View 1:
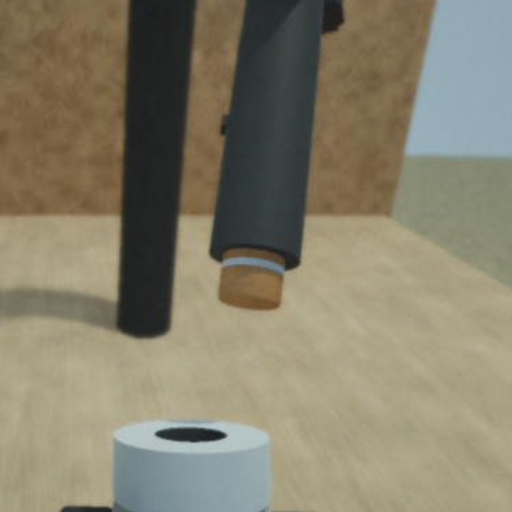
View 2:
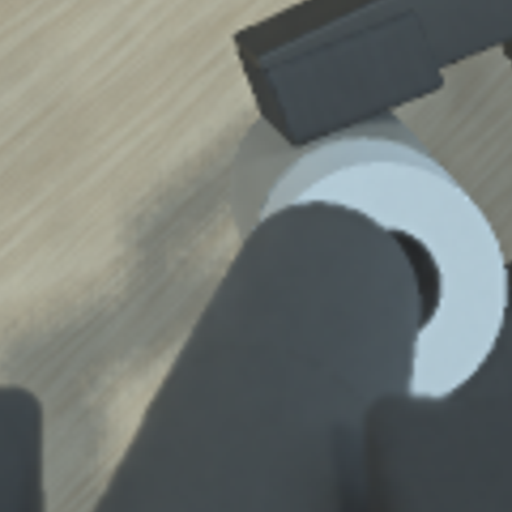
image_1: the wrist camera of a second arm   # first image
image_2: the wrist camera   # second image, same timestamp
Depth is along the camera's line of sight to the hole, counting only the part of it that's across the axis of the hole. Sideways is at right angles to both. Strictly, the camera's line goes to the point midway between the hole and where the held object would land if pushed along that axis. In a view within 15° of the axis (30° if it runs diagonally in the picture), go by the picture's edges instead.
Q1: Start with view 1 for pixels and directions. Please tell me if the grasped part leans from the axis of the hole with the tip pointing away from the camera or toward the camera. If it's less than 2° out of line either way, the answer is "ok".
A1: toward
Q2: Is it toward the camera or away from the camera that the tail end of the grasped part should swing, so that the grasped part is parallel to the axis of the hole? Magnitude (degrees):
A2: toward, 11.5°
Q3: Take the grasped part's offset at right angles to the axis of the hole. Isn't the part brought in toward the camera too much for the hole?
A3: No
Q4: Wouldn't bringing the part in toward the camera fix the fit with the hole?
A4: Yes
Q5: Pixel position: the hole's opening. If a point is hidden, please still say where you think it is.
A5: [190, 434]
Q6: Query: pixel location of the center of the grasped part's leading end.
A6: [248, 303]
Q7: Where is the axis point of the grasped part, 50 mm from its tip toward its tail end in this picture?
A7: [277, 58]
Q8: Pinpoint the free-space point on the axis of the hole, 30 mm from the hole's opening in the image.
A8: [190, 247]
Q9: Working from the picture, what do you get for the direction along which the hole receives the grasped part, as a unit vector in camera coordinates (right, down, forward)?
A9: [-0.01, 0.99, -0.11]
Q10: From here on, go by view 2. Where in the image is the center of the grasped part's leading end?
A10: [331, 276]
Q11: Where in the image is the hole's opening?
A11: [384, 285]
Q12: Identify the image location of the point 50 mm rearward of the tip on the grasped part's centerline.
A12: [268, 466]
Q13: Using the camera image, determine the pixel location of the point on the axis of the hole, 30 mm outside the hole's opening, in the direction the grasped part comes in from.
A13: [450, 399]
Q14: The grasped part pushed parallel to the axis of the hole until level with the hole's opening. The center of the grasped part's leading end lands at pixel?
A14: [299, 210]
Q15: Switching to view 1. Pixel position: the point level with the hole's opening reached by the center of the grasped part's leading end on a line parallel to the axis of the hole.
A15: [250, 428]
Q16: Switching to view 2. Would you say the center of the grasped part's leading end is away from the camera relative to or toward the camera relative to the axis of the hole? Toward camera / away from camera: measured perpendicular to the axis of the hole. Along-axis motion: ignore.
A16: toward
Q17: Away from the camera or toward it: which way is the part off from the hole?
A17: toward
